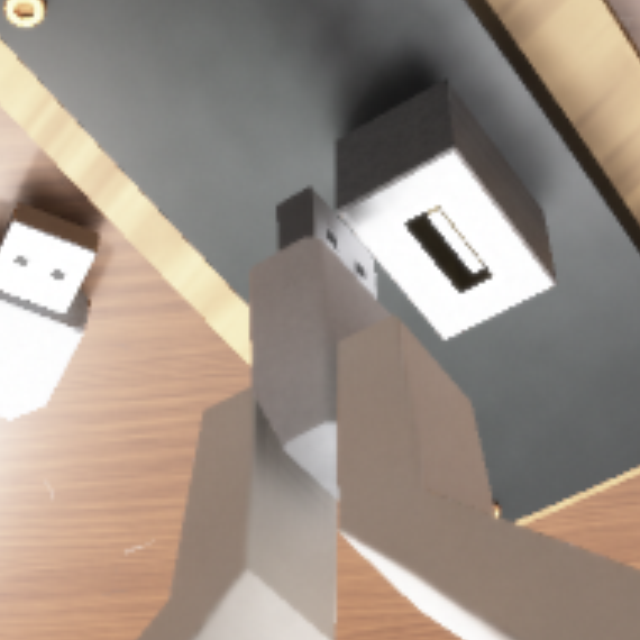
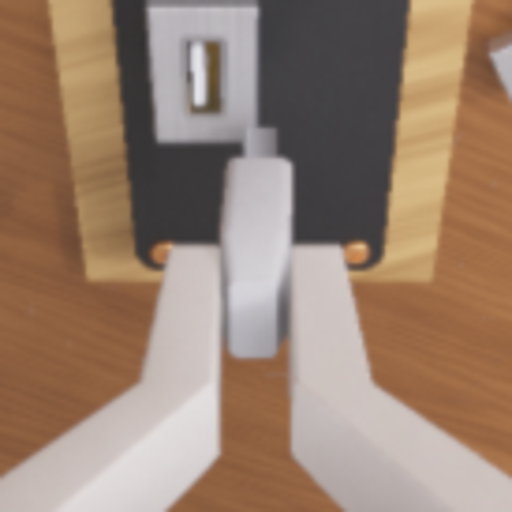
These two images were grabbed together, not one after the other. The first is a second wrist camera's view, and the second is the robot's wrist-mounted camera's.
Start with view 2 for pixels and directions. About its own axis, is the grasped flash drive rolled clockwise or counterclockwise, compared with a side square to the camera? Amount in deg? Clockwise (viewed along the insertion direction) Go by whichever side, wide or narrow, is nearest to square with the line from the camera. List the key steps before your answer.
Across its tip, its midline runs from (246, 161) to (276, 161)
Square to the camera, that would run from (246, 160) to (276, 162)
So it's rolled about 2° counterclockwise
Answer: 2 degrees counterclockwise
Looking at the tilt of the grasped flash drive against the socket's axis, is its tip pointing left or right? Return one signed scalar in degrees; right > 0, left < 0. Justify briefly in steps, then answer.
Tip at (261, 161)
30 mm back along its center line: (254, 298)
If it were straight, that would be at (262, 307)
The difference has a component of 9.1 px left
At about 7.96 px/mm, that's 9.1 / 7.96 = 1.1 mm
Its tail end leans asin(1.1 / 30) = 2° that way, so its tip points right
Answer: 2
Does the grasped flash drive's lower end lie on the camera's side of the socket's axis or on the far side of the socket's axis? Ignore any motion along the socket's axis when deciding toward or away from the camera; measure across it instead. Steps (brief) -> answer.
View 2: tip at (261, 161), socket at (204, 78)
View 1: tip at (325, 230), socket at (449, 250)
Let g be the gap along the axis, d the offset away from view 2's camera, and s the offset to the right in view 2
s ≈ 8.7 mm
In view 2 it looks 11.5 mm out along the axis: 0.55 g + 0.84 d - 0.04 s = 11.5
In view 1 it looks -3.4 mm out along the axis: 0.62 g - 0.71 d + 0.33 s = -3.4
Solving: g = 3.5 mm, d = 11.8 mm
Answer: Far side
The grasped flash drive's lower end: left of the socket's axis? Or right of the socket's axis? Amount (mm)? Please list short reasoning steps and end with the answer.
Tip at (261, 161), socket at (204, 78)
Gap along the axis ≈ 3.5 mm
Pushed straight in, it lands at (261, 147)
Its miss has a component of 59.2 px right
Scale that way ≈ 6.79 px/mm
Offset = 59.2 / 6.79 = 8.7 mm
Answer: 8.7 mm right
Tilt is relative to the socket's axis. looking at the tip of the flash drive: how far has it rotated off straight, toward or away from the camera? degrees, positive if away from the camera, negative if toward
+3°
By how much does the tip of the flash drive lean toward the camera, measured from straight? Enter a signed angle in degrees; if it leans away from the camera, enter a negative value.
-3°
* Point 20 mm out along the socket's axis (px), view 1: (461, 373)
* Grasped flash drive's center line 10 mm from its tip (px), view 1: (330, 292)
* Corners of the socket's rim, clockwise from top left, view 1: (401, 223), (438, 203), (495, 276), (459, 295)
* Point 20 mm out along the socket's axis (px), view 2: (198, 164)
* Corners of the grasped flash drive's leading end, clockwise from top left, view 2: (246, 126), (277, 127), (276, 194), (246, 194)
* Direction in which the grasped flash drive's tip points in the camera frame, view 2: [0.04, -0.58, 0.81]
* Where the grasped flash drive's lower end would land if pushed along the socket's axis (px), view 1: (325, 210)
